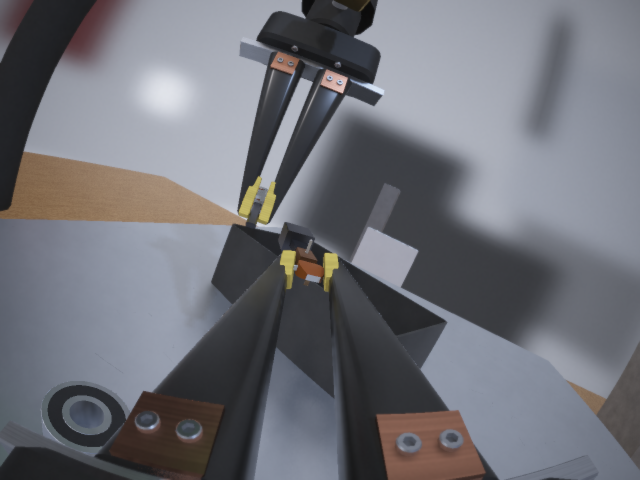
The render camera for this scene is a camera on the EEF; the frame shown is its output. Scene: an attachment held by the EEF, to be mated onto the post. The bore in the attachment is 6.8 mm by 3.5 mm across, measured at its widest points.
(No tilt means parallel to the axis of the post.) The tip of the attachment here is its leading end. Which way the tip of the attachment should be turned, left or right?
It should be turned to the right.

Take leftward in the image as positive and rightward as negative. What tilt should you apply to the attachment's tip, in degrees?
-8°

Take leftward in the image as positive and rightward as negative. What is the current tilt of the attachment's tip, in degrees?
8°

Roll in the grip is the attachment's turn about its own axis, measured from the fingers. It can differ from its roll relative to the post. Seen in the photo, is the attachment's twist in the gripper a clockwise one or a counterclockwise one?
It's a clockwise twist.

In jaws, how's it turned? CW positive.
+17°

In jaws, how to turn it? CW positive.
-17°

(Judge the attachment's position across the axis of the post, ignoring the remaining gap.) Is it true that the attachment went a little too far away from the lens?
Yes

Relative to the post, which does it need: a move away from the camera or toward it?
toward

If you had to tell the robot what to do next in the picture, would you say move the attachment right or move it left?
I'd say move it left.

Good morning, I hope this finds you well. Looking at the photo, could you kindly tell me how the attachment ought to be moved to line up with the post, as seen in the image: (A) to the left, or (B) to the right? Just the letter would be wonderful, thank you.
A

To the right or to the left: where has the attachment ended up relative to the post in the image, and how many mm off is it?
To the right, 24.9 mm
